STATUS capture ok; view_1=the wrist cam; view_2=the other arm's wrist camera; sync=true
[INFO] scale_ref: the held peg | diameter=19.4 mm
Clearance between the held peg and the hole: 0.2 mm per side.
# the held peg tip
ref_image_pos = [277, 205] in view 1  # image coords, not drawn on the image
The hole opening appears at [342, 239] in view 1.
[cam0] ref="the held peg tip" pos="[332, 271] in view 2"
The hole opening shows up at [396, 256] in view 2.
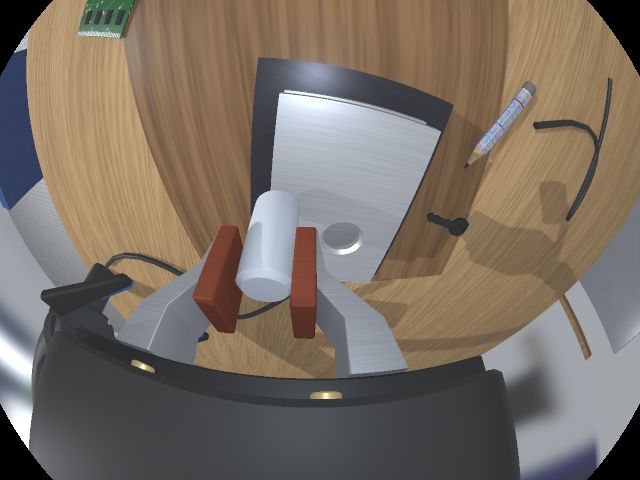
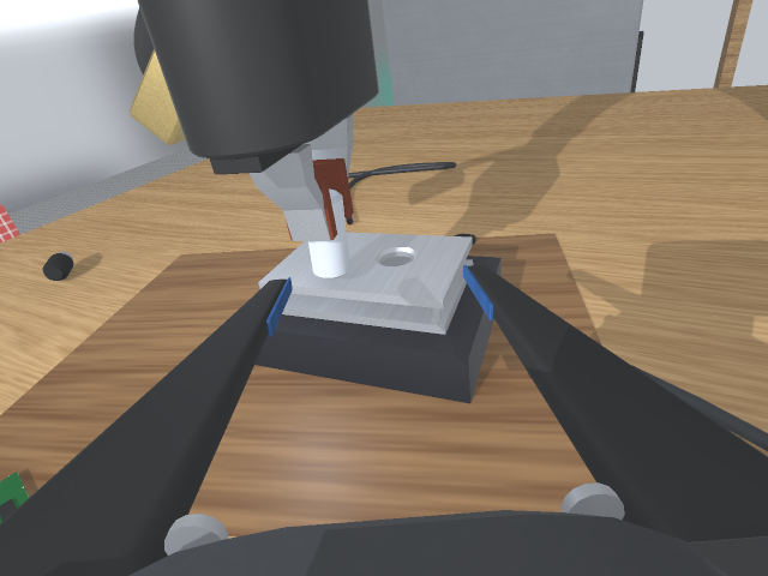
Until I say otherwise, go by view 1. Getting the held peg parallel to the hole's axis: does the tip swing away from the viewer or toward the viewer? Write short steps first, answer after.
If it were straight, the held peg would be seen about 35° from end-on
It's seen about 39° from end-on
Its tail end leans 39 - 35 = 4° away from the viewer, so its tip points toward the viewer
Final answer: Away
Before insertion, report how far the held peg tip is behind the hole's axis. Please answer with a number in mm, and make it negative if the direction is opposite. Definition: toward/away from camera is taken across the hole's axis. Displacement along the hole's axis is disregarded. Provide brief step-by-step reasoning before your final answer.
View 1: tip at [277, 205], hole at [342, 239]
View 2: tip at [332, 271], hole at [396, 256]
Let g be the gap along the axis, d the offset away from view 1's camera, and s the offset to the right in view 1
s ≈ -31.4 mm
In view 1 it looks -18.2 mm out along the axis: 0.69 g + 0.71 d + 0.14 s = -18.2
In view 2 it looks -3.5 mm out along the axis: 0.89 g - 0.12 d + 0.44 s = -3.5
Solving: g = 7.9 mm, d = -27.1 mm
Final answer: -27.1
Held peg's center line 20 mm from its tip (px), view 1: [272, 239]
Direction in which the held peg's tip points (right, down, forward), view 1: [-0.02, -0.73, 0.68]
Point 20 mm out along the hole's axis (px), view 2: [391, 224]
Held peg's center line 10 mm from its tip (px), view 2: [329, 254]
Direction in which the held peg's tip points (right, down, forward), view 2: [0.06, 0.85, 0.52]
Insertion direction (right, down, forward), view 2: [0.13, 0.85, 0.51]
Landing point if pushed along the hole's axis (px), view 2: [334, 284]
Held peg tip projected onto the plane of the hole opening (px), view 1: [280, 196]
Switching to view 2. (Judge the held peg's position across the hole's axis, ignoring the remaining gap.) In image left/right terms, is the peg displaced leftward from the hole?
Yes
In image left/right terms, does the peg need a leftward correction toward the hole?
No
